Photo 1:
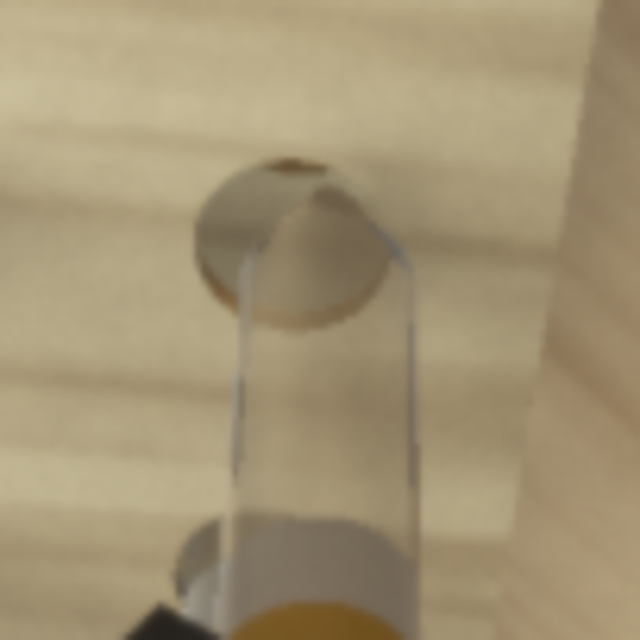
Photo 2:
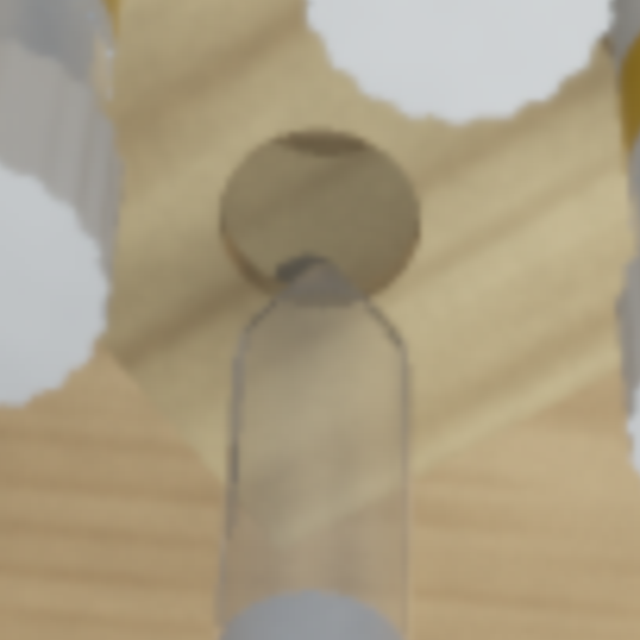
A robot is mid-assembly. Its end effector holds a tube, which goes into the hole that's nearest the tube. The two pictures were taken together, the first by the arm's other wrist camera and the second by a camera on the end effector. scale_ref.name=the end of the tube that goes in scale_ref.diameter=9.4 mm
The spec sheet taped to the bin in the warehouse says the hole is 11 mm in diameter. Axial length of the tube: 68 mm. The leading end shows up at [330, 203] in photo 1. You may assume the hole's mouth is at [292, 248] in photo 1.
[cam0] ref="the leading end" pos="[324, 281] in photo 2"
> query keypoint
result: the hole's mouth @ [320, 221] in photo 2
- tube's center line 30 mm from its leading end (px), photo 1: [321, 549]
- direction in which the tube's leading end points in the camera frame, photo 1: [-0.03, -0.72, 0.69]
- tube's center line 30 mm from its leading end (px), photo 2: [313, 624]
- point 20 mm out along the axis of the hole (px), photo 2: [312, 436]
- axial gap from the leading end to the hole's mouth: 0.1 mm
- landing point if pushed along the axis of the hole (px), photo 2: [324, 279]
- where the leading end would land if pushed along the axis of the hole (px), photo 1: [330, 202]

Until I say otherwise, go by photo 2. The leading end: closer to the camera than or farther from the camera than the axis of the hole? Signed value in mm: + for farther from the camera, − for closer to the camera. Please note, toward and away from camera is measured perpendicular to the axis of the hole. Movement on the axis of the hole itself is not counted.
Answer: 3.6

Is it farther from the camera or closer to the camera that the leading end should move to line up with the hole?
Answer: closer
